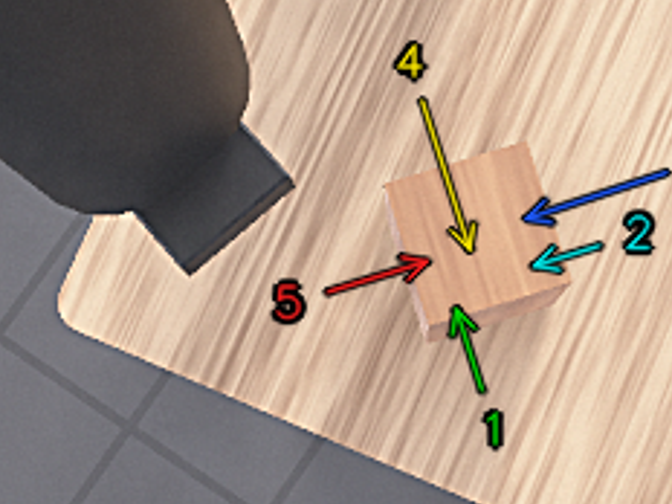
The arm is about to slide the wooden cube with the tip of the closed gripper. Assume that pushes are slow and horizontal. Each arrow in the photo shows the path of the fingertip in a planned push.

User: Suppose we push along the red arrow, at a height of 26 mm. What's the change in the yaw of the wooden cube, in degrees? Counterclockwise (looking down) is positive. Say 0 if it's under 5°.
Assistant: 0
